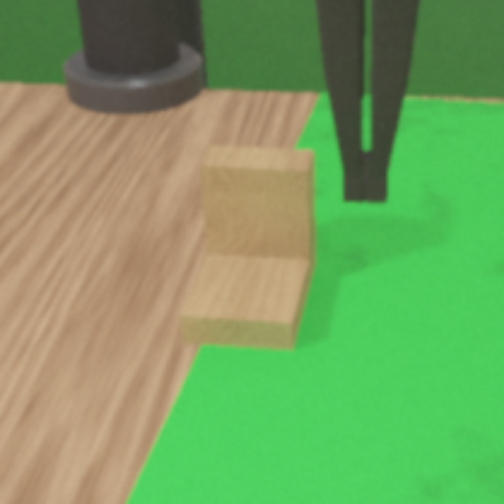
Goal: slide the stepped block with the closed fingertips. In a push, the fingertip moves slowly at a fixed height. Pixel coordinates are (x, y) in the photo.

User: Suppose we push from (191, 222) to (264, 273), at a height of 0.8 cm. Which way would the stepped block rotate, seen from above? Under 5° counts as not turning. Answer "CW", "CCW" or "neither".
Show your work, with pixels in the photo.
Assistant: In the photo, it goes mostly right.
The center of mass is at (256, 246). Projected to the push's height, it's at (257, 270).
The push's line passes through the center of mass.
Pushing right, through the center of mass, slides it with almost no turn.
Answer: neither
